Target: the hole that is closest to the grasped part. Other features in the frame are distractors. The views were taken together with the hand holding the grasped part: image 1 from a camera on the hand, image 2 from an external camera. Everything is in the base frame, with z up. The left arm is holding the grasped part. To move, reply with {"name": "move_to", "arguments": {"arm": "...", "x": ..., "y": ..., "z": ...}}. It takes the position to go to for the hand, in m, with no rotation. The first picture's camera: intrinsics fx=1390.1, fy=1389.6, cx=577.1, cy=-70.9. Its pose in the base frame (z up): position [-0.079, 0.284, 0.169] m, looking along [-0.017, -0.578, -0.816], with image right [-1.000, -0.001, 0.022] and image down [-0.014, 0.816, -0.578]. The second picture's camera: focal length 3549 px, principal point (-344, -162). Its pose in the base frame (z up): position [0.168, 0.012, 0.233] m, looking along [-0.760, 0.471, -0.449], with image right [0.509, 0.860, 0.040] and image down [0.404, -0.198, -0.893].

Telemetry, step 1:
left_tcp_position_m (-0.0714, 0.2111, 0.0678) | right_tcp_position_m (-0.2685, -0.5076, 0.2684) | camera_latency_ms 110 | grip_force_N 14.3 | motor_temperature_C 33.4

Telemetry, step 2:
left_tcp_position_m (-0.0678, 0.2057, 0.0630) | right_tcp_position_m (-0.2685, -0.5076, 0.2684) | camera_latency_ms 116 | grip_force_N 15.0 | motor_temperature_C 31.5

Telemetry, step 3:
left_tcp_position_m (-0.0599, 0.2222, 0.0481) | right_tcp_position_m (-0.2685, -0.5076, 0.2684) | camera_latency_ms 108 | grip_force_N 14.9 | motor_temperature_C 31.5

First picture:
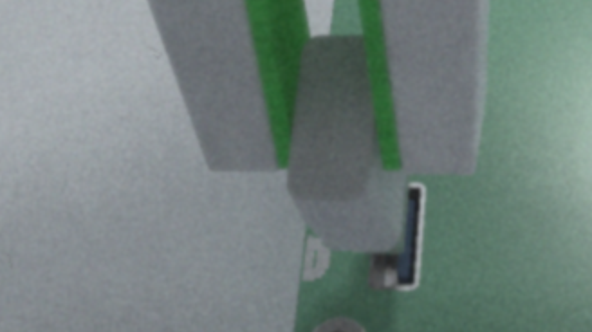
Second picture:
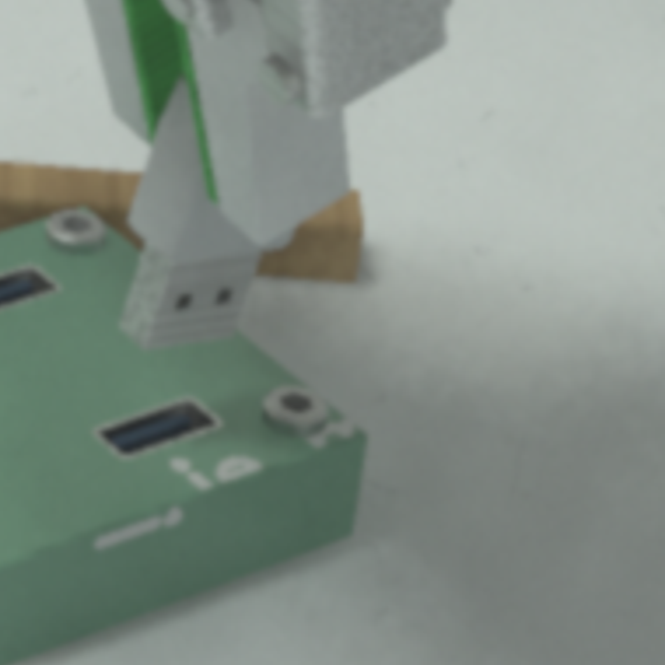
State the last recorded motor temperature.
31.5 C
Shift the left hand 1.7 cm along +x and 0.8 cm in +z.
{"name": "move_to", "arguments": {"arm": "left", "x": -0.0429, "y": 0.2222, "z": 0.0561}}
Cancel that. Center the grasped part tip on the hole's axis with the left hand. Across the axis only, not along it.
{"name": "move_to", "arguments": {"arm": "left", "x": -0.0599, "y": 0.2214, "z": 0.0481}}
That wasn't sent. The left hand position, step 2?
(-0.0678, 0.2057, 0.0630)
